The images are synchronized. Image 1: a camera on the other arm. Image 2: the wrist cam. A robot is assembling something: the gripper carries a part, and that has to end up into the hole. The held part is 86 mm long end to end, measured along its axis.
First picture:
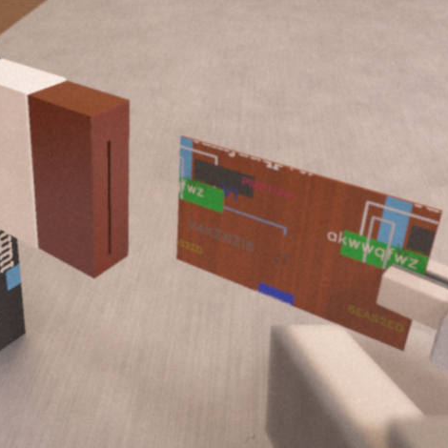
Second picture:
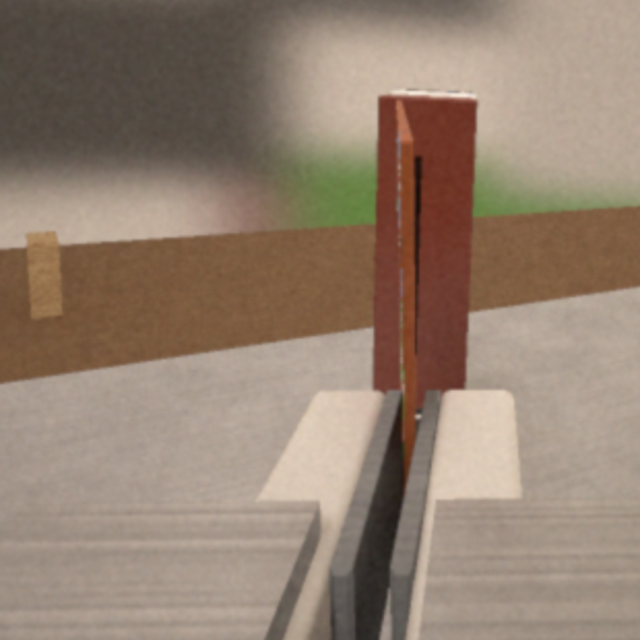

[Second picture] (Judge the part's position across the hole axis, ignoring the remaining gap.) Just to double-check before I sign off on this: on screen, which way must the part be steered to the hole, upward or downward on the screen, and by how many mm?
Downward, 14.2 mm
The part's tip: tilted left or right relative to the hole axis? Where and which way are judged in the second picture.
left
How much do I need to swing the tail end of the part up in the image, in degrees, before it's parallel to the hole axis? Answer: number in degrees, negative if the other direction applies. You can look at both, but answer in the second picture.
+1
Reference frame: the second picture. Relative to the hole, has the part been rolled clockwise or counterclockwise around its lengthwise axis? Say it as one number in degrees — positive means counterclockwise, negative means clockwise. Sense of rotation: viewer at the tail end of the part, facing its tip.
+2
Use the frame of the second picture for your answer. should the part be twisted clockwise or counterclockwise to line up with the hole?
clockwise
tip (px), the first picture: (178, 200)
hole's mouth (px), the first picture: (109, 200)
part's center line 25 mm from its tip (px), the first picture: (239, 221)
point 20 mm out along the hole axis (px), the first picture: (146, 217)
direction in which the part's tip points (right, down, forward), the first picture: [-0.81, -0.27, 0.52]
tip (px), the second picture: (400, 245)
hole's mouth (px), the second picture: (415, 270)
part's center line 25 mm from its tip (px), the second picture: (402, 281)
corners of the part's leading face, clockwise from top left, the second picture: (396, 107), (401, 108), (405, 373), (400, 373)
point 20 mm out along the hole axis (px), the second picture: (409, 294)
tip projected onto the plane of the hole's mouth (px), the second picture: (412, 212)
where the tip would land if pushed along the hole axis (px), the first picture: (107, 171)
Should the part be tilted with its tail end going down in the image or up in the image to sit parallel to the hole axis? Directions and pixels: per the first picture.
down
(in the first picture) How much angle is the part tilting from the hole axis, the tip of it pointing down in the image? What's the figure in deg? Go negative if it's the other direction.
+3
